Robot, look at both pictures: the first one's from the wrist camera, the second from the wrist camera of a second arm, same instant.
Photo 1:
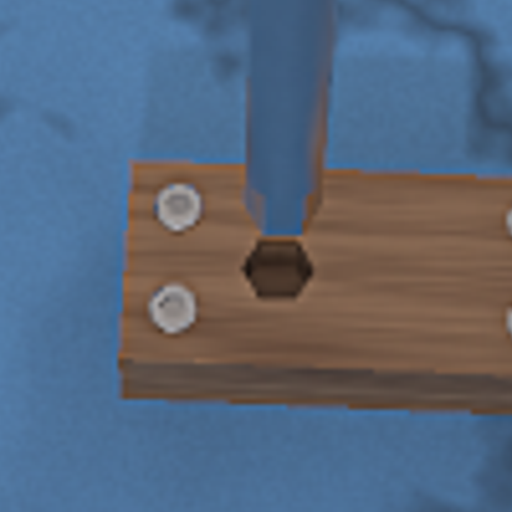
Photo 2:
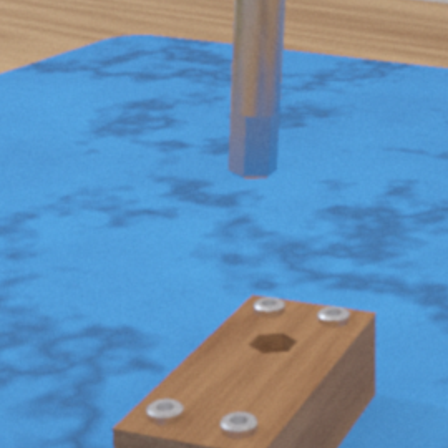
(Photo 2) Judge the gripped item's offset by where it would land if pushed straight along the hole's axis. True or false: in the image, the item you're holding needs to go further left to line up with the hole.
False

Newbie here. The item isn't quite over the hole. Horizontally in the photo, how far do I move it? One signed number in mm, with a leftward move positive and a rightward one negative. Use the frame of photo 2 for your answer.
-2.6 mm

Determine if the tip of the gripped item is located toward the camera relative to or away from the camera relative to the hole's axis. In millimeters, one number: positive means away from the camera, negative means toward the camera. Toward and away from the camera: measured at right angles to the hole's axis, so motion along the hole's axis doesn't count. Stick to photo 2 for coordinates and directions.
1.7

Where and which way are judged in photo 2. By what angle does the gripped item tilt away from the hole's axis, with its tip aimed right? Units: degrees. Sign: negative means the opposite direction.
-4

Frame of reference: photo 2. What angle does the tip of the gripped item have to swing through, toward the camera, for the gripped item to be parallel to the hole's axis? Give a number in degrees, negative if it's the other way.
0
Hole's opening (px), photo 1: (278, 269)
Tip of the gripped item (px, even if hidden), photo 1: (282, 207)
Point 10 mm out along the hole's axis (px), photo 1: (282, 238)
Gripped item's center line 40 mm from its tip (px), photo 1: (292, 19)
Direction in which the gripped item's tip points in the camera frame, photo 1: [-0.03, 0.53, 0.85]
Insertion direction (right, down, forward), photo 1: [-0.05, 0.47, 0.88]
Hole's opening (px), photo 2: (272, 343)
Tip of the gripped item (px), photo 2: (252, 172)
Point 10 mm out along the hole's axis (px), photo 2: (271, 284)
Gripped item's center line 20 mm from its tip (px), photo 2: (258, 45)
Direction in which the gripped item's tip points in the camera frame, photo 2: [-0.06, 0.96, 0.29]
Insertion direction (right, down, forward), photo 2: [0.01, 0.96, 0.29]
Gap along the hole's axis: 27.9 mm
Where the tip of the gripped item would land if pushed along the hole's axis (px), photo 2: (256, 338)
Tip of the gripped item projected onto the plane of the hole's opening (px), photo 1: (271, 295)
